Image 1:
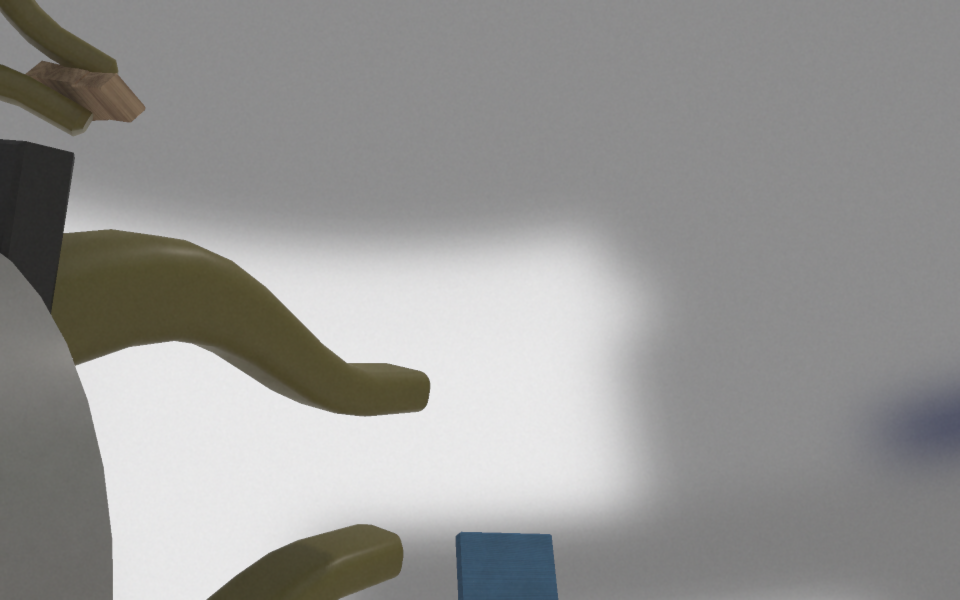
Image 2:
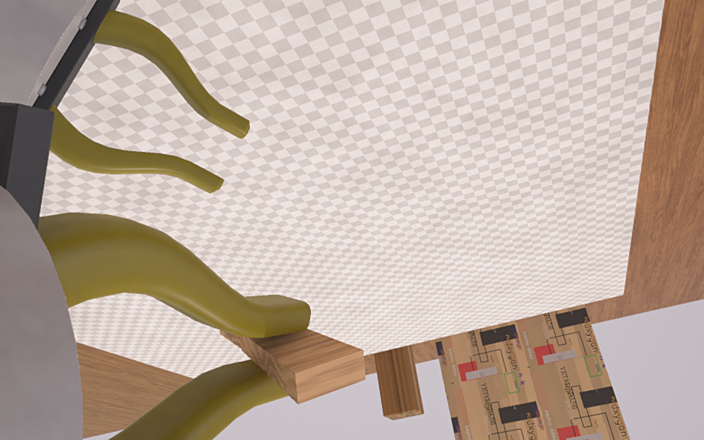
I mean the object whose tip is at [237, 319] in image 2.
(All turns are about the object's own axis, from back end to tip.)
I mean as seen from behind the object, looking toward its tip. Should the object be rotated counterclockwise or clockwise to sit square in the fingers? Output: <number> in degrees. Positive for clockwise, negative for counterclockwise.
16
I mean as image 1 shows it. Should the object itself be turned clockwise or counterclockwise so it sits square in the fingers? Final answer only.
Counterclockwise
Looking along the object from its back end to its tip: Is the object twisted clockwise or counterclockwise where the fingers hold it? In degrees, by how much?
Counterclockwise, 16°
